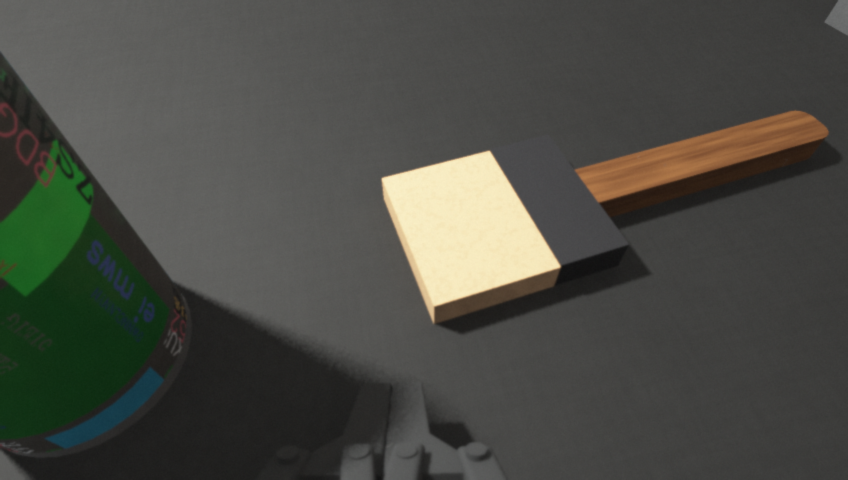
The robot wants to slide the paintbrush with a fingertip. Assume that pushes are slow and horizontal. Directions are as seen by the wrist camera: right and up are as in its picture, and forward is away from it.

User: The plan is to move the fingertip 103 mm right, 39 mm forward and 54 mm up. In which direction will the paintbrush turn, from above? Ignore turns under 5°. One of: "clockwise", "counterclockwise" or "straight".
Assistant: straight

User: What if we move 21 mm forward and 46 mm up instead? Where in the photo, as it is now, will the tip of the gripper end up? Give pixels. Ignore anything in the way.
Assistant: (397, 248)

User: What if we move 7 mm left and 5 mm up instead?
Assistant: (368, 392)
